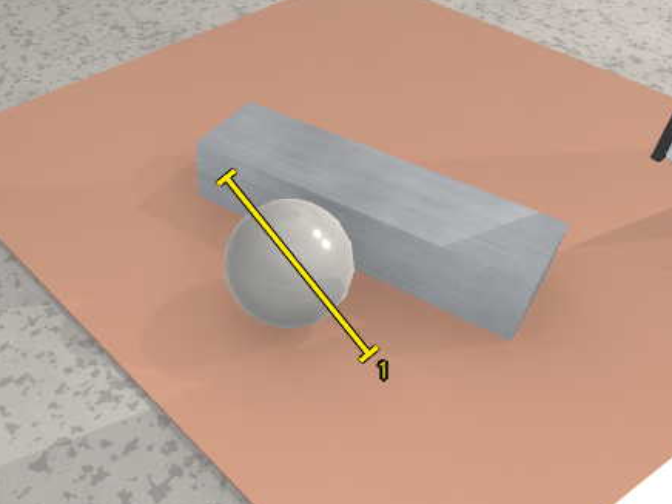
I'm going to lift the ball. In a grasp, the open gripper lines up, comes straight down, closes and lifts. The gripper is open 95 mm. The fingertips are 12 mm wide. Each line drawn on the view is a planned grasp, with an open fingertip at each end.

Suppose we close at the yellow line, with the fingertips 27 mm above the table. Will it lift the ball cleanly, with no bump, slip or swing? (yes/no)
yes
